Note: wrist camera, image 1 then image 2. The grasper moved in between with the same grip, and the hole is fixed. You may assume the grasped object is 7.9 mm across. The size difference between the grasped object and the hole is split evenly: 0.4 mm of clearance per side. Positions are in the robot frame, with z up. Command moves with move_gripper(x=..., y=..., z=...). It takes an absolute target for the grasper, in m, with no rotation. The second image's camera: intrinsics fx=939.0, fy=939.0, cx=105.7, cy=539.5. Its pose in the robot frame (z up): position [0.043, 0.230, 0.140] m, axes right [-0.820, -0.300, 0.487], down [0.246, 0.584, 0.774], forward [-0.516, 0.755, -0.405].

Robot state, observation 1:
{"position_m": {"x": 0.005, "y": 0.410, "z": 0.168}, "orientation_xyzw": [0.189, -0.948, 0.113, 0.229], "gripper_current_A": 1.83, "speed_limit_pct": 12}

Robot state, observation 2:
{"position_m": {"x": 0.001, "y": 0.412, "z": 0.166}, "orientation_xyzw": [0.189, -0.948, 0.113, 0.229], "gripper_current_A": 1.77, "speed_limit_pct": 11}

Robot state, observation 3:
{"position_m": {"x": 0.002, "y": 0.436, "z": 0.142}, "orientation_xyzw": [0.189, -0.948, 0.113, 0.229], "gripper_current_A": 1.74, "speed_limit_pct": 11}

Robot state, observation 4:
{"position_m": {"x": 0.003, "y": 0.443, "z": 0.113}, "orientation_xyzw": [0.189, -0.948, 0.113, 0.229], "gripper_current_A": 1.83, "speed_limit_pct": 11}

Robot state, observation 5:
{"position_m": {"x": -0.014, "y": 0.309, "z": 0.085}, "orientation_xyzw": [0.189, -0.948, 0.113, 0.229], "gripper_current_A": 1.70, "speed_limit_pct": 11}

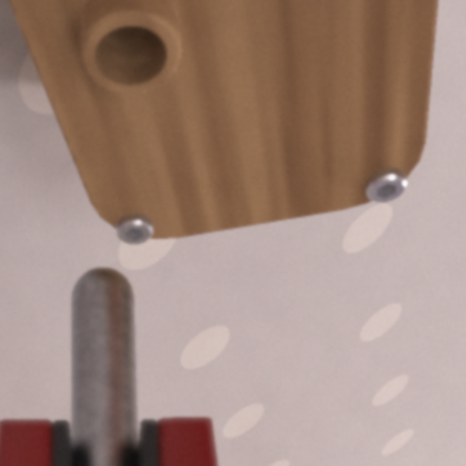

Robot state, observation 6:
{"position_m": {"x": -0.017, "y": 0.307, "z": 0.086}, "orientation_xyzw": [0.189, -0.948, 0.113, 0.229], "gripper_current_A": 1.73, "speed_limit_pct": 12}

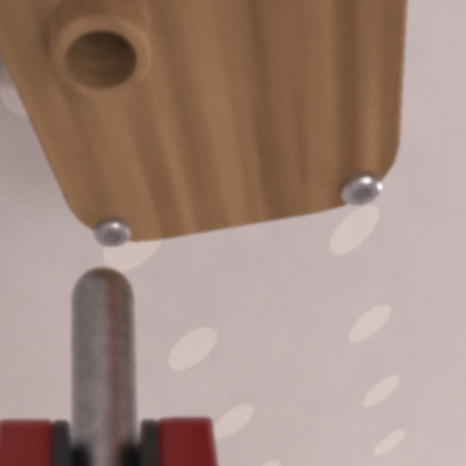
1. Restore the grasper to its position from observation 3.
move_gripper(x=0.002, y=0.436, z=0.142)
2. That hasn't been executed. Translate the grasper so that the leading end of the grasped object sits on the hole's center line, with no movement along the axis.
move_gripper(x=-0.012, y=0.295, z=0.088)
